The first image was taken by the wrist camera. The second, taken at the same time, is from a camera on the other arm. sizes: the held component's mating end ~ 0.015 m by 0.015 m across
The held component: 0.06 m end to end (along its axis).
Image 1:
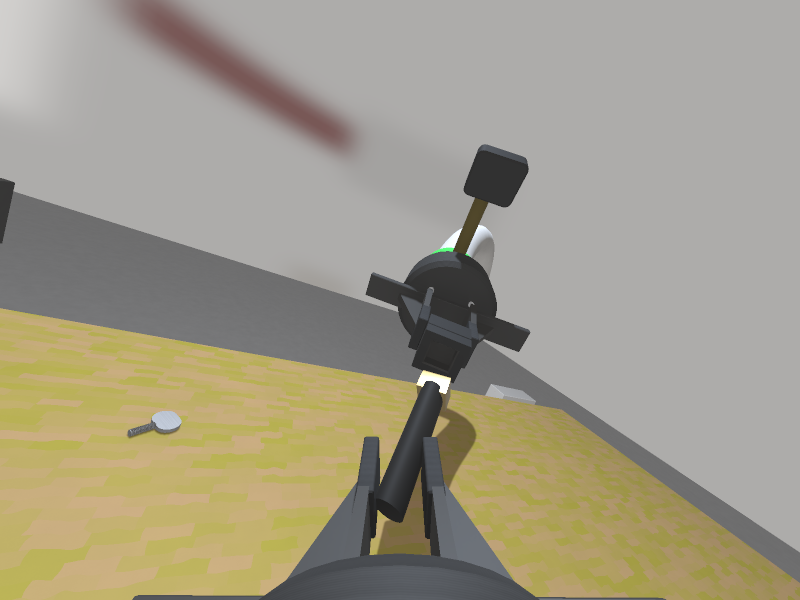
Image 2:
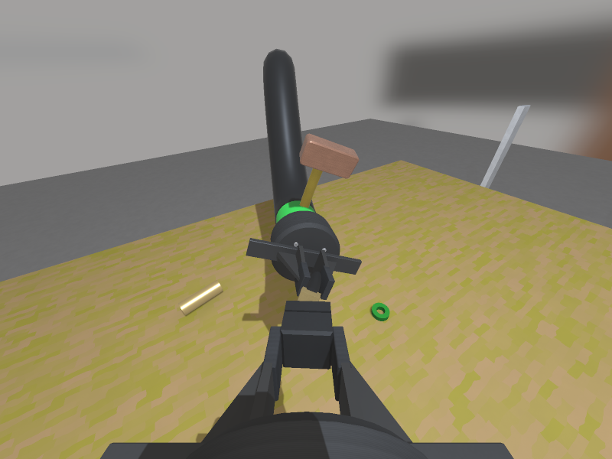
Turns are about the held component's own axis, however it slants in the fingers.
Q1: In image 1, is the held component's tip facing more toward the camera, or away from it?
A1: Away

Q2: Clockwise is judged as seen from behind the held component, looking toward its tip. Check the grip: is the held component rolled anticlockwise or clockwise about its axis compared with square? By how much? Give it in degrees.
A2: Anticlockwise, 6°

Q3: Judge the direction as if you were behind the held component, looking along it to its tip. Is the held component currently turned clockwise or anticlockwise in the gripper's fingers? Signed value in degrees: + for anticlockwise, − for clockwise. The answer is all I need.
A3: 6

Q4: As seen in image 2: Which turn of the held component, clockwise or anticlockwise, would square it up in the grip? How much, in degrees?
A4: Anticlockwise, 6°

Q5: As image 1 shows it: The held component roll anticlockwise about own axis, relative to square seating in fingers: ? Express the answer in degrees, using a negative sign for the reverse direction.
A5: 6
